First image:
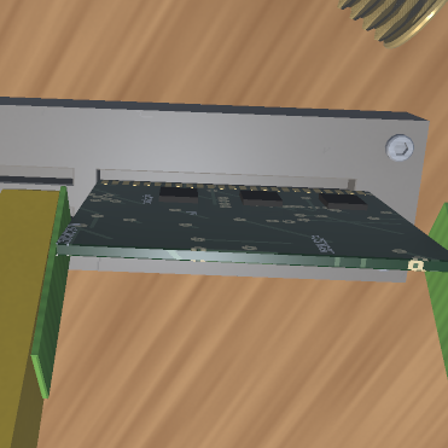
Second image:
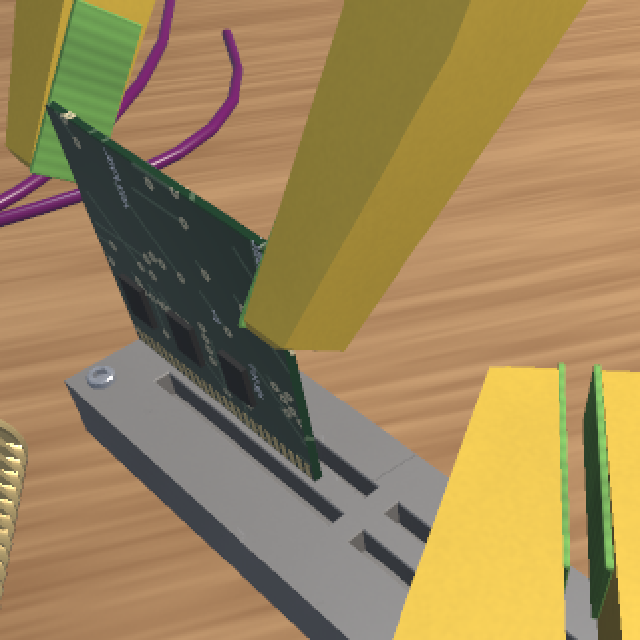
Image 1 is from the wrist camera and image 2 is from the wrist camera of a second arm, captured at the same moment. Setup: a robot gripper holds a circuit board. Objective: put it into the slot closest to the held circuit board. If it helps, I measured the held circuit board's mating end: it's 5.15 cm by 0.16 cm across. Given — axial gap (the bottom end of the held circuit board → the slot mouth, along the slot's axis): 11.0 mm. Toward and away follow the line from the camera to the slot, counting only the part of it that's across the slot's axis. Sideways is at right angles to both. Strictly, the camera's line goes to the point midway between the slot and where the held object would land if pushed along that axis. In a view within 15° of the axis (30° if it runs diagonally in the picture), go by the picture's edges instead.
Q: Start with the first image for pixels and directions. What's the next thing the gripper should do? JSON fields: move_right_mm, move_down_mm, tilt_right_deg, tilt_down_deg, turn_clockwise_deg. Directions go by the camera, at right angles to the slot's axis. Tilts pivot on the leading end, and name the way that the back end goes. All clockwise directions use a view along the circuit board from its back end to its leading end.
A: {"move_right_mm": -0.5, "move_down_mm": 1.1, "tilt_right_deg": 1, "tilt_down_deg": 2, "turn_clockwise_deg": 0}
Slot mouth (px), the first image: (225, 182)
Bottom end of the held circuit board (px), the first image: (232, 189)
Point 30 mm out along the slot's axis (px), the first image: (238, 221)
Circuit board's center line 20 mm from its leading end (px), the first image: (240, 211)
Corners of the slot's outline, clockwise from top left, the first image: (97, 169), (355, 179), (353, 195), (97, 185)
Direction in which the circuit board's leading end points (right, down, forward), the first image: [0.03, -0.26, 0.96]
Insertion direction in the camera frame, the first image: [0.02, -0.30, 0.95]
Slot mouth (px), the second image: (242, 442)
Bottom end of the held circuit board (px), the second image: (224, 403)
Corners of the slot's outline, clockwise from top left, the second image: (154, 380), (168, 372), (342, 513), (328, 524)
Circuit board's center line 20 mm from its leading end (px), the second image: (196, 319)
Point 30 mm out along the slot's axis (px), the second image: (208, 318)
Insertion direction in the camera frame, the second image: [-0.01, 0.68, 0.73]
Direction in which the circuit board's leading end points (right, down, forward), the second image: [0.01, 0.65, 0.76]
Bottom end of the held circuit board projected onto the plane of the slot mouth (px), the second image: (235, 444)
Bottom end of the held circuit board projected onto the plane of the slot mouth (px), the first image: (228, 177)
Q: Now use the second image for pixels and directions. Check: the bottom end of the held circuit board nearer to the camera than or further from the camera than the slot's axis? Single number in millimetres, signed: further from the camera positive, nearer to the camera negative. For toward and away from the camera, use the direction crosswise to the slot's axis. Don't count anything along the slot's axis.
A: -0.1
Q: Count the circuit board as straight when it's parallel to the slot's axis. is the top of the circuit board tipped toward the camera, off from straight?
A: yes
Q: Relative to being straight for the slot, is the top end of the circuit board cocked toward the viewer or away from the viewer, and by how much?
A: Toward the viewer, 2°
